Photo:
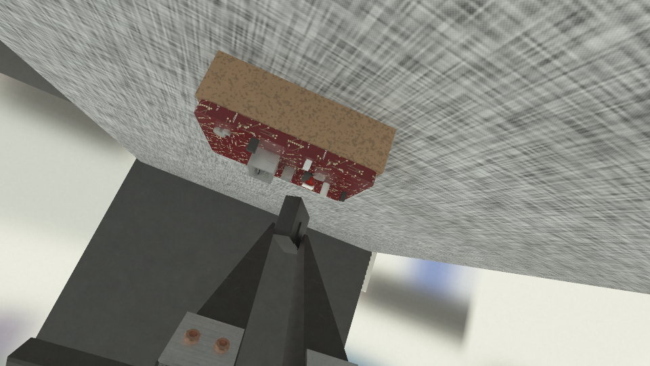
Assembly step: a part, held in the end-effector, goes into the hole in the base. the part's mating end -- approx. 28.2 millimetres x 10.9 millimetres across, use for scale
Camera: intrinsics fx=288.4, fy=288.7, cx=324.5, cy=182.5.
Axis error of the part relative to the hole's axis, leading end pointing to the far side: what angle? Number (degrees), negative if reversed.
+17
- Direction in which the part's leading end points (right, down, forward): [0.22, -0.82, 0.52]
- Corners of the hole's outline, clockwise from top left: (251, 166), (269, 173), (267, 182), (252, 176)
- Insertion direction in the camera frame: [0.33, -0.91, 0.26]
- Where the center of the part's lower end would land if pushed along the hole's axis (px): (303, 193)
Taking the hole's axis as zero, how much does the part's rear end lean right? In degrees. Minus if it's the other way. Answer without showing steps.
+1
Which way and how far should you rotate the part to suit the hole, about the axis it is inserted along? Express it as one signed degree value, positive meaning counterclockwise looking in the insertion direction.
-27°
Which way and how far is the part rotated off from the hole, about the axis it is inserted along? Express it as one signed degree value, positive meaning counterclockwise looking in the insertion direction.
+27°
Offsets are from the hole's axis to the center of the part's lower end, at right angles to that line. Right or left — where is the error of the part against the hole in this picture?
Right
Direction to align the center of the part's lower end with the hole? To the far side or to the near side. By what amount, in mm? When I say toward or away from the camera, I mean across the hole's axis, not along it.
Can't tell exactly from this view: probably between 9.0 mm to the near side and 3.0 mm to the far side. A closer look or another angle would help.
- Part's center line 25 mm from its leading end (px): (287, 241)
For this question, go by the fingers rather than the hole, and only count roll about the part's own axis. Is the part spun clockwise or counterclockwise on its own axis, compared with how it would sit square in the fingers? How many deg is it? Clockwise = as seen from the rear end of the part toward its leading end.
Counterclockwise, 27°
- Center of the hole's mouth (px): (260, 174)
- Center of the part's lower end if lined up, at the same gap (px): (254, 188)
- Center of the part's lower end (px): (298, 206)
